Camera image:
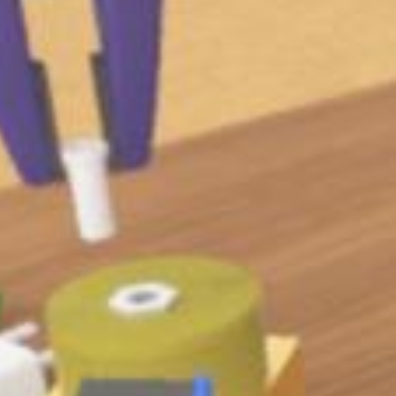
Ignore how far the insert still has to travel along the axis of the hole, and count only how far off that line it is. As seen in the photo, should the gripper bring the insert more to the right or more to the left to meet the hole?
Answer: It should bring it more to the right.
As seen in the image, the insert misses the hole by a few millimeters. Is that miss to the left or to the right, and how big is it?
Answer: To the left, 7 mm
